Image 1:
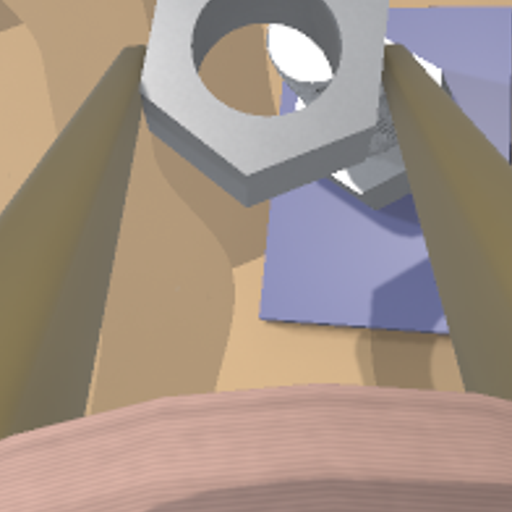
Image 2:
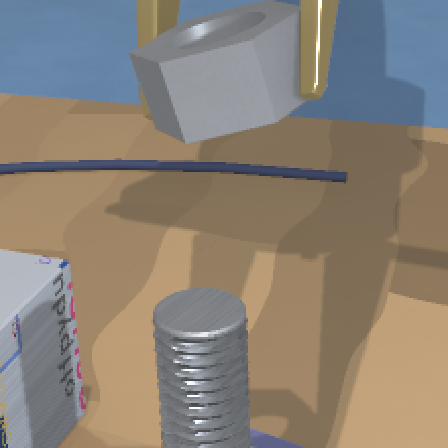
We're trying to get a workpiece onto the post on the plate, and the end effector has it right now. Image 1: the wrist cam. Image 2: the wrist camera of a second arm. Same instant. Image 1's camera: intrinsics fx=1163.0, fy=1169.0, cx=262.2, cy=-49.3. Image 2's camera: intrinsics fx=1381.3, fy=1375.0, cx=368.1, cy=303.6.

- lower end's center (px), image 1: [265, 86]
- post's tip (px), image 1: [315, 35]
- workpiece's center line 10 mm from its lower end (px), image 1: [266, 62]
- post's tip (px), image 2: [199, 309]
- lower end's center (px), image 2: [241, 109]
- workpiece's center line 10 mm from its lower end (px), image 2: [226, 63]
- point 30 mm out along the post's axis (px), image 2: [192, 178]
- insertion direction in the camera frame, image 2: [-0.02, 0.86, 0.51]
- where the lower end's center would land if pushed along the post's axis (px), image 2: [246, 262]
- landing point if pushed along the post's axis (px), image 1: [321, 150]
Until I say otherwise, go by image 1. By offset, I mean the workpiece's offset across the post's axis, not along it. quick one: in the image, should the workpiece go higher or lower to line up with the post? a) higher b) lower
a
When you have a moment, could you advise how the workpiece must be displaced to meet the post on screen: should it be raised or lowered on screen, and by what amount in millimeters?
Raised, 22 mm
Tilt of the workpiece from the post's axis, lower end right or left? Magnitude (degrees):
16.7° left
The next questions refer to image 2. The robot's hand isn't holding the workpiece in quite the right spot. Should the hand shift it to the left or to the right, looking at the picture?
It should shift it to the left.
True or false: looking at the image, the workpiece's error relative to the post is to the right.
True
